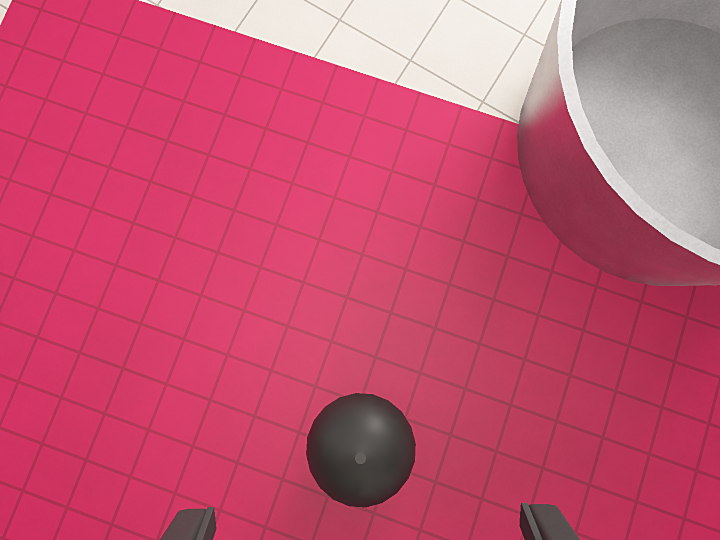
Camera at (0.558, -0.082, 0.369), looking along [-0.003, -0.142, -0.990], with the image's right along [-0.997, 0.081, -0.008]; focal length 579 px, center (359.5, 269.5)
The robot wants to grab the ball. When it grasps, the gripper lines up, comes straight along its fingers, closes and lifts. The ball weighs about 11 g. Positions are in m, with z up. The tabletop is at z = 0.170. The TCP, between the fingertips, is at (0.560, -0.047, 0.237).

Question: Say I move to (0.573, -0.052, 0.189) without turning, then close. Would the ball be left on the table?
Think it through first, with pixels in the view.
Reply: Open fingertips: (213, 459) and (432, 456)
Their height above the table: 0.019 m
Way in: clear.
The fingers overlap it by 0.014 m from their tips.
Width at the pads: 0.031 m
Once gripped, the pads press on it about 15° from head-on.
Weight: about 11 g
Center of mass: (360, 448)
The pads can hold that.
Answer: No

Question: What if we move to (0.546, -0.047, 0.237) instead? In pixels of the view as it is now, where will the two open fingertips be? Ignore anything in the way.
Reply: (280, 511) and (584, 508)

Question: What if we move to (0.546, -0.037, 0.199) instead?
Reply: (302, 513) and (538, 510)

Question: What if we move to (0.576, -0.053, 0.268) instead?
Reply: (68, 538) and (464, 533)

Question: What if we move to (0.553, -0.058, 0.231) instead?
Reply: (249, 456) and (535, 452)
